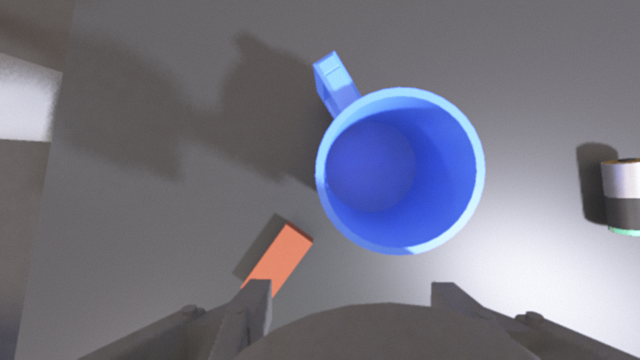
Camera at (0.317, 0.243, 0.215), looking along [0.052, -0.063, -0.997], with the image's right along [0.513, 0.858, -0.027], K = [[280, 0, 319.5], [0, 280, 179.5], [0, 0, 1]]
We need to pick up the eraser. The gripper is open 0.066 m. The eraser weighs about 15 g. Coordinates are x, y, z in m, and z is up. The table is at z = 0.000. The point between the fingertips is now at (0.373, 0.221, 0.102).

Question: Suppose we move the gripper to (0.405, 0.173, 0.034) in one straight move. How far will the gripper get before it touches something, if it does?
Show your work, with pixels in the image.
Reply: Path of the gripper's tip: (350, 301) to (304, 324)
Height above the table: 0.102 m to 0.034 m
Nothing is in the way.
Answer: All the way

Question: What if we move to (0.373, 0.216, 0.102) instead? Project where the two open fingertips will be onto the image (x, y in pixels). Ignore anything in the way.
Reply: (261, 306) and (419, 309)
